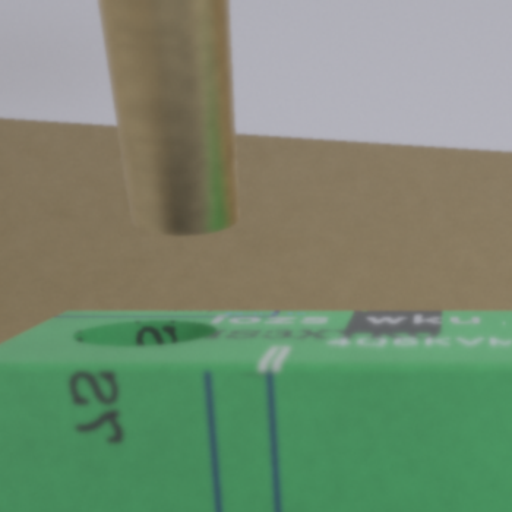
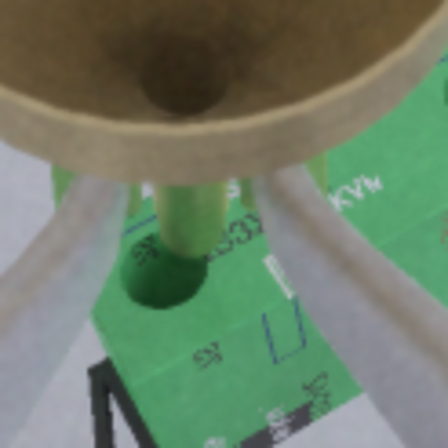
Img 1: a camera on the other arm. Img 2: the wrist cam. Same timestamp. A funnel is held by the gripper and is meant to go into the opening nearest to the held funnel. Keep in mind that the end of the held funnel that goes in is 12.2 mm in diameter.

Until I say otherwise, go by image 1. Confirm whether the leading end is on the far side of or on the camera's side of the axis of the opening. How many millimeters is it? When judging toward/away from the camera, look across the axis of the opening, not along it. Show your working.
Image 1: leading end at (185, 217), opening at (146, 332)
Image 2: leading end at (192, 226), opening at (164, 268)
Let g be the gap along the axis, d the offset away from image 1's camera, and s the offset to the right in image 1
s ≈ 4.7 mm
In image 1 it looks 10.3 mm out along the axis: 0.98 g + 0.18 d = 10.3
In image 2 it looks 4.5 mm out along the axis: 0.52 g + 0.77 d + 0.36 s = 4.5
Solving: g = 11.2 mm, d = -3.9 mm
So: camera's side, 3.9 mm
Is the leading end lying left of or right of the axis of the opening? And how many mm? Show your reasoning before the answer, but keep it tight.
Leading end at (185, 217), opening at (146, 332)
Gap along the axis ≈ 11.2 mm
Pushed straight in, it lands at (196, 337)
Its miss has a component of 49.5 px right
Scale that way ≈ 10.48 px/mm
Offset = 49.5 / 10.48 = 4.7 mm
So: right, 4.7 mm
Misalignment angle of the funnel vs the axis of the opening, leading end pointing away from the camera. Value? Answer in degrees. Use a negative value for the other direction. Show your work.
If it were straight, the funnel would be seen about 85° from end-on
It's seen about 72° from end-on
Its back end leans 85 - 72 = 13° towards the camera, so its leading end points away from the camera
So: 13
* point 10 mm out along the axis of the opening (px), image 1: (135, 228)
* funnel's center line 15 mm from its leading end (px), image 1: (168, 44)
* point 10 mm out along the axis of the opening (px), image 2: (152, 235)
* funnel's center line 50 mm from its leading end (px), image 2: (185, 66)
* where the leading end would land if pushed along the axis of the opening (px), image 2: (203, 264)
